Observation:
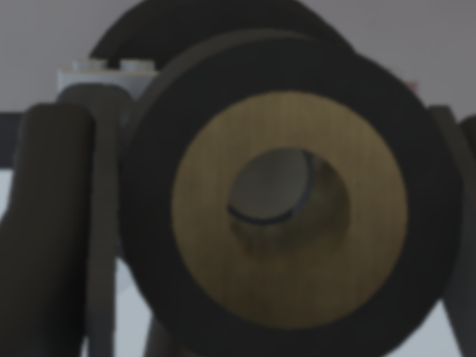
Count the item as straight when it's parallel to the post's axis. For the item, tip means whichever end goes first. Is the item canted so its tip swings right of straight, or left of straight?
Left
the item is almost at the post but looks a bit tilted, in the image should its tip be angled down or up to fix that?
its tip should be angled down.
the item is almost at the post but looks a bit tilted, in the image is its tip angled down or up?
its tip is angled up.
